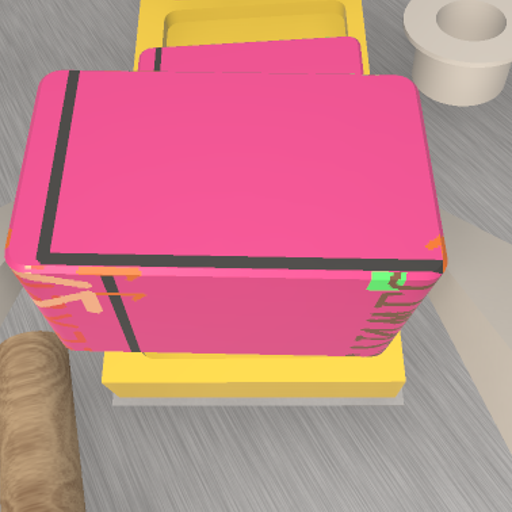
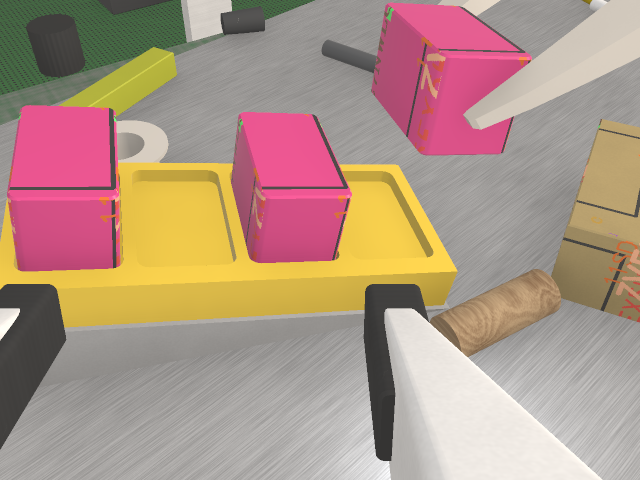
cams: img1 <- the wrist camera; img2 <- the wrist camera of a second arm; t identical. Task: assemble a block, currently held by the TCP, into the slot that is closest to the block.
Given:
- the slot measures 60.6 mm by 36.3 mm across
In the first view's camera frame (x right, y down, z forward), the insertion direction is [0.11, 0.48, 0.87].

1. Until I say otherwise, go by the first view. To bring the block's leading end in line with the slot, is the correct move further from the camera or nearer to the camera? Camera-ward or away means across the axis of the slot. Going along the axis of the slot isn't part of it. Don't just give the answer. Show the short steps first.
The first view: leading end at [224, 265], slot at [256, 288]
The second view: leading end at [432, 120], slot at [373, 211]
Let g be the gap along the axis, d the offset away from the first view's camera, and s the offset to the right in the first view
s ≈ -5.7 mm
In the first view it looks 5.3 mm out along the axis: 0.34 g + 0.94 d + 0.05 s = 5.3
In the second view it looks 40.4 mm out along the axis: 0.81 g - 0.36 d + 0.46 s = 40.4
Solving: g = 48.0 mm, d = -11.4 mm
So: further

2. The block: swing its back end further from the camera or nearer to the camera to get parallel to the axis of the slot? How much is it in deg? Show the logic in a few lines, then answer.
Leading end at [224, 265]
30 mm back along its center line: [226, 185]
If it were straight, that would be at [204, 191]
The difference has a component of 1.9 px further from the camera
At about 5.81 px/mm, that's 1.9 / 5.81 = 0.3 mm
Its back end leans asin(0.3 / 30) = 1° that way, so its leading end points nearer to the camera
So: nearer, 1°

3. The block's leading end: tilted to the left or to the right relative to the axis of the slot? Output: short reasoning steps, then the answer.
Leading end at [224, 265]
30 mm back along its center line: [226, 185]
If it were straight, that would be at [204, 191]
The difference has a component of 22.1 px to the right
At about 6.66 px/mm, that's 22.1 / 6.66 = 3.3 mm
Its back end leans asin(3.3 / 30) = 6° that way, so its leading end points to the left
So: left

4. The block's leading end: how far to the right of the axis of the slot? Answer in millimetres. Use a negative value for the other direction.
-5.7

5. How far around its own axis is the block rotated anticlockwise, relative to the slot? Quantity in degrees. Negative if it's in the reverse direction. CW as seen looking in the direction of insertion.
0
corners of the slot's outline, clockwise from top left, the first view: [148, 229], [367, 223], [380, 357], [137, 359]
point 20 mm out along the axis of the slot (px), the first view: [251, 260]
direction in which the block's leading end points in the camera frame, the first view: [0.00, 0.51, 0.86]
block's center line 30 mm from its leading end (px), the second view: [450, 45]
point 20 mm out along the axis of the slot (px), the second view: [384, 173]
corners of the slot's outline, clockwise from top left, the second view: [317, 170], [390, 171], [436, 256], [353, 259]
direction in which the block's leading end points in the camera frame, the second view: [-0.12, 0.82, 0.56]
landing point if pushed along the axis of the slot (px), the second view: [402, 215]
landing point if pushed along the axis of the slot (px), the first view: [243, 335]
